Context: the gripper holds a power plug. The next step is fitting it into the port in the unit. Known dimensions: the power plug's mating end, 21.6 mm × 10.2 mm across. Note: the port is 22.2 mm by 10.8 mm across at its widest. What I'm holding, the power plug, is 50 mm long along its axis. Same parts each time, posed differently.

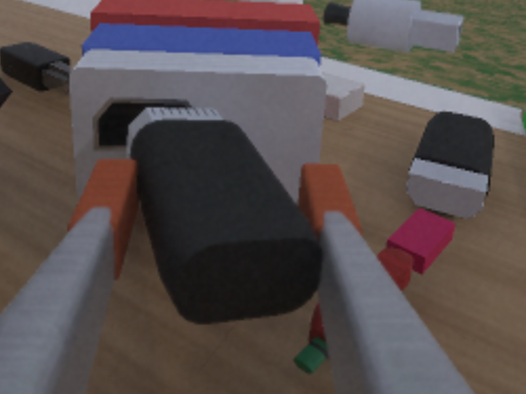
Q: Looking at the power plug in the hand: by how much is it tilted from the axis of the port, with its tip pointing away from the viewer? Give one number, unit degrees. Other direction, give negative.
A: +5
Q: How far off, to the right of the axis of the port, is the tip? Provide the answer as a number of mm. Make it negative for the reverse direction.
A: +7
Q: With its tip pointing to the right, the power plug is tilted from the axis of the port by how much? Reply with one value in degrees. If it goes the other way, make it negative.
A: -16
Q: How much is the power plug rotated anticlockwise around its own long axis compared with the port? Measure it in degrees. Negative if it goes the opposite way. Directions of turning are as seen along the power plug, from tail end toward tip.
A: -7
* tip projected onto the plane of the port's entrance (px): x=180, y=123

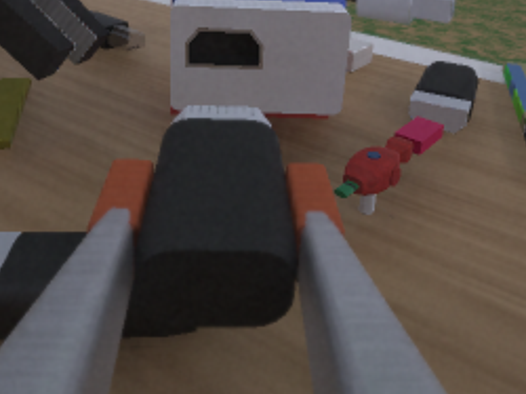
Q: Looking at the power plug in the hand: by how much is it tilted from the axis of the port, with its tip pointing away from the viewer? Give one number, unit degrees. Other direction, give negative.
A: 0
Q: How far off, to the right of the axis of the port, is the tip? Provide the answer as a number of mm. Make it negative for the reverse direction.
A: 0
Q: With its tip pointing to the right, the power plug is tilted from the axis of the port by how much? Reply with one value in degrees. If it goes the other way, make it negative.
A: 0
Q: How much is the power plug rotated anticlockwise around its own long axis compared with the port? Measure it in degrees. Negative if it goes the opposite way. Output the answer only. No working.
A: 0
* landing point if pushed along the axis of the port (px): x=224, y=48

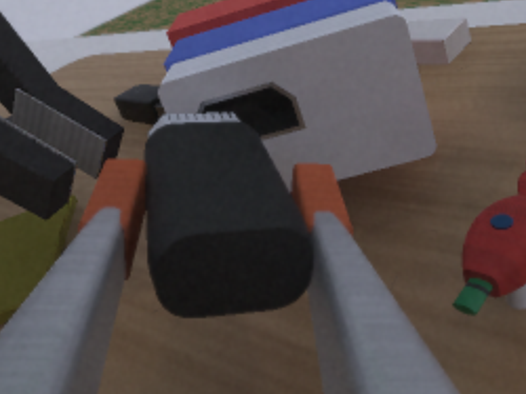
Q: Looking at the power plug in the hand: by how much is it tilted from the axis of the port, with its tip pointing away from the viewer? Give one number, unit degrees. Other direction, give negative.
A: +7
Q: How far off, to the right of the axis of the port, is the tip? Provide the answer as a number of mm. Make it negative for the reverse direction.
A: -9
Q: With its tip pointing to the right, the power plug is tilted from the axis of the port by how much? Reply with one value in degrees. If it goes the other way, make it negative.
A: -13
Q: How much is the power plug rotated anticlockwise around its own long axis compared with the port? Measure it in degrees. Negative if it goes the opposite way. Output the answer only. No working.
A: -21
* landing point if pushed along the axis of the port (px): x=200, y=128

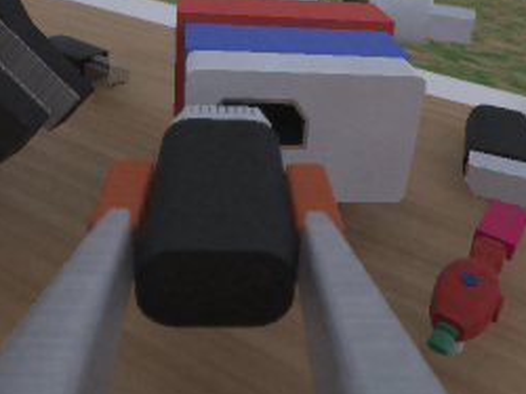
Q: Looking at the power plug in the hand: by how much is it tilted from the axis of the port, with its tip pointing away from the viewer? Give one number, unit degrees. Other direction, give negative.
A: +2
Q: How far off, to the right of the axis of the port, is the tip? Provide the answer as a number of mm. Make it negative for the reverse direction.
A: -8
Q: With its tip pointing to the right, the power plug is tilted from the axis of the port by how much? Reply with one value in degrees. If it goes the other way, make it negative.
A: +3
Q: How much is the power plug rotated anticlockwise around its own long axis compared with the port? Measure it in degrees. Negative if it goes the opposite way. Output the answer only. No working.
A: +1
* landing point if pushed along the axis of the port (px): x=220, y=117

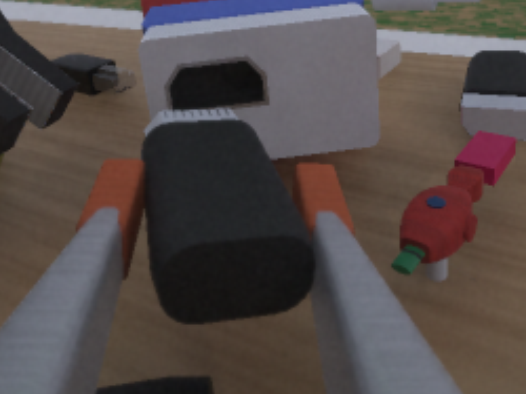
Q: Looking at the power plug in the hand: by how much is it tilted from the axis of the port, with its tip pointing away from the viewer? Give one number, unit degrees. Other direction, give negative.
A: +2
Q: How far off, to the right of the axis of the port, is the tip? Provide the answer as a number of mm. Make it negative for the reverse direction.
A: -4
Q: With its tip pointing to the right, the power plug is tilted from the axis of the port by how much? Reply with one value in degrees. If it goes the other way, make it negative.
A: -9
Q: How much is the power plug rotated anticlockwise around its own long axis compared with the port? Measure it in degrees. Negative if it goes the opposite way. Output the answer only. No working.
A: -9
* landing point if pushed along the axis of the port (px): x=197, y=107
